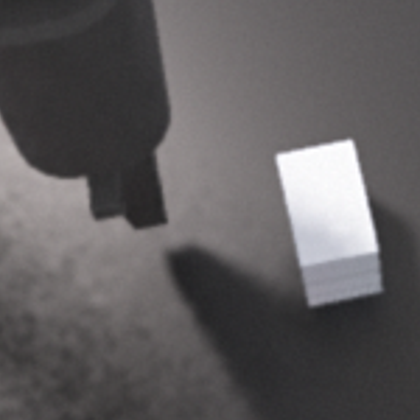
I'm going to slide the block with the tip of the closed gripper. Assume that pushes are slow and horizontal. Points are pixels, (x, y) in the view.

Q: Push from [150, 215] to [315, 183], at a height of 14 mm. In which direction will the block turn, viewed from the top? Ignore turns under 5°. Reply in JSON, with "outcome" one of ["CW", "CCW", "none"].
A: {"outcome": "CW"}
